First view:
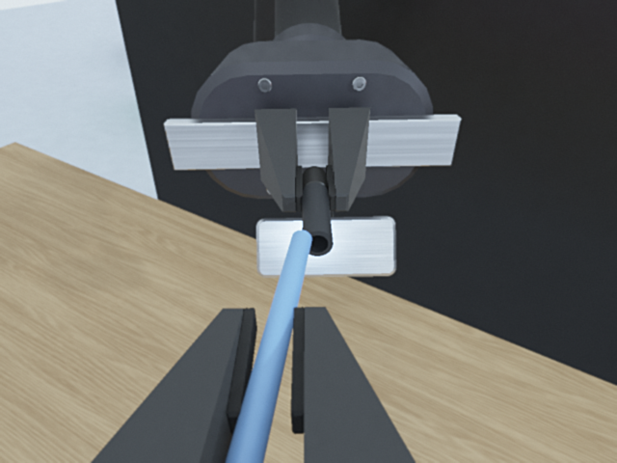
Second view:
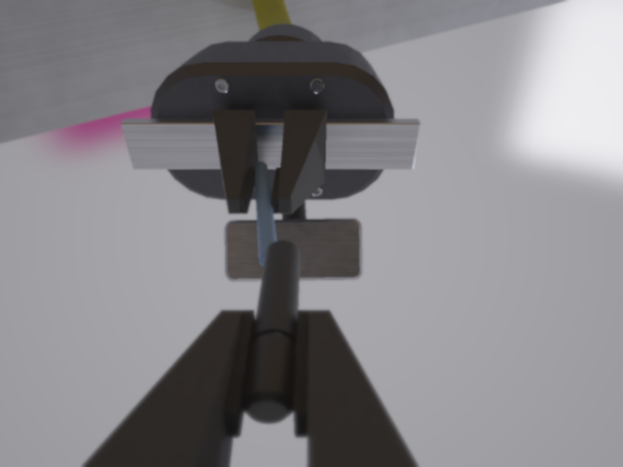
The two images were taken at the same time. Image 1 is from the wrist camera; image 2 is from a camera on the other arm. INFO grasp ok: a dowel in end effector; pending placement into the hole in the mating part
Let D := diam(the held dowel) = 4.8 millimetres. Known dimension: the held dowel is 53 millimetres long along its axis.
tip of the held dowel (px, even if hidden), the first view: (302, 237)

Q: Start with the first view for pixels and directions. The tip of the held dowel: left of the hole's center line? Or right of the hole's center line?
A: left

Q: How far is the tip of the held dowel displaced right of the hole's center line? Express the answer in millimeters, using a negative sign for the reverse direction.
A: -3.7
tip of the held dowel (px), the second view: (269, 260)
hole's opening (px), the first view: (317, 244)
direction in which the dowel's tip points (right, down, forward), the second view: [0.14, 0.56, -0.82]

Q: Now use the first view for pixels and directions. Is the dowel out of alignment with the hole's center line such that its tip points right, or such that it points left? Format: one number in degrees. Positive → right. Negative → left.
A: 8
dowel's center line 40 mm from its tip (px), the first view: (262, 391)
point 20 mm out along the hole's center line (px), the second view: (287, 208)
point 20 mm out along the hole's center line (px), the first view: (320, 302)
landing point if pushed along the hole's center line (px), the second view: (267, 269)
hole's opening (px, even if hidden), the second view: (283, 254)
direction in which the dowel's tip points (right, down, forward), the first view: [0.13, -0.56, 0.82]

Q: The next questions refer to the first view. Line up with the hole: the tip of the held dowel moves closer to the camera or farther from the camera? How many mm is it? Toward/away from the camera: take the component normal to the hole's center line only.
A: farther, 4.5 mm

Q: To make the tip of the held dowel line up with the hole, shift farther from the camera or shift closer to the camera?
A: farther
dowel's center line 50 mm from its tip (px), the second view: (261, 170)
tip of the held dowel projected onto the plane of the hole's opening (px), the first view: (302, 229)
